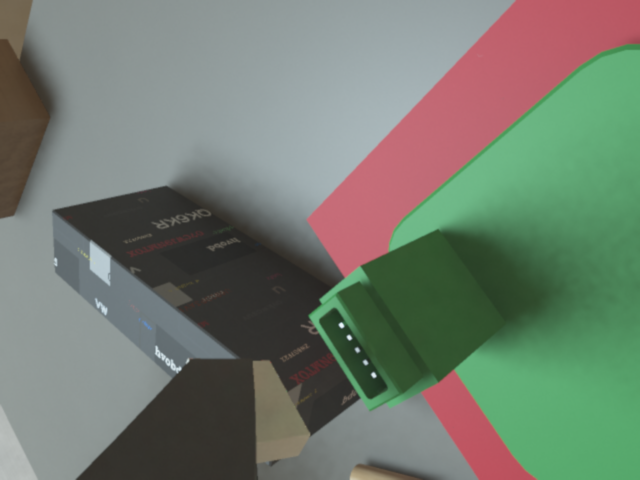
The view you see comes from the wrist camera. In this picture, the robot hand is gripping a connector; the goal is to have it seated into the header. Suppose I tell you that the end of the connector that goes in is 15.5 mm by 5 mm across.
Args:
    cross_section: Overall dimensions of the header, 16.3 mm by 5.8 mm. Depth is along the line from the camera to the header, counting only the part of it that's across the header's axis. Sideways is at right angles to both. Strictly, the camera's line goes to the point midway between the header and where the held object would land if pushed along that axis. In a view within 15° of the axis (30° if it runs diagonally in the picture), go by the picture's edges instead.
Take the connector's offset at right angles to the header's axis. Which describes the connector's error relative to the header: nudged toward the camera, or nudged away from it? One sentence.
It's nudged away from the camera.

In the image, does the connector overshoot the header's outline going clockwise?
No.

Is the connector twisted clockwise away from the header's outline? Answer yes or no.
No

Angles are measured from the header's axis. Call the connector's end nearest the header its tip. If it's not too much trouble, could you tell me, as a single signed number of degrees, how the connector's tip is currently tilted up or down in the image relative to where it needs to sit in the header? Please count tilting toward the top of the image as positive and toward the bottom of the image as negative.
-22°

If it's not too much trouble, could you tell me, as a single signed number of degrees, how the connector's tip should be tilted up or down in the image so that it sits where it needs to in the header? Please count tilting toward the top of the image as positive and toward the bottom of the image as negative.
+22°

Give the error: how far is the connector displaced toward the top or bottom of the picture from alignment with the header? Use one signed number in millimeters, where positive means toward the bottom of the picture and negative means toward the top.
+1.0 mm

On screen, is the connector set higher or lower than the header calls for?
lower

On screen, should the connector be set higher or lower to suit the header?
higher

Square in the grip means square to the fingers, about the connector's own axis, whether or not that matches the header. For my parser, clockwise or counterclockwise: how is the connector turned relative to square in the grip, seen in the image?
clockwise
